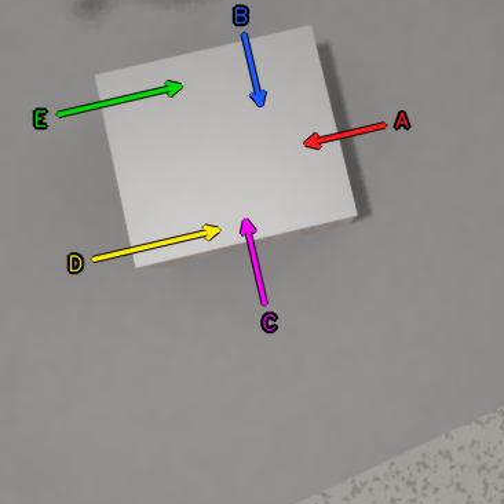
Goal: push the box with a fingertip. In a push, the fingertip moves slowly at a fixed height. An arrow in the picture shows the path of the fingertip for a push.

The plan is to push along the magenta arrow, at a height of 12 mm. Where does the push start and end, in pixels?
From (264, 303) to (245, 221)

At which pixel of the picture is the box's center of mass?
(231, 155)

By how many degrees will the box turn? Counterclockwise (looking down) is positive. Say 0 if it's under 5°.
0
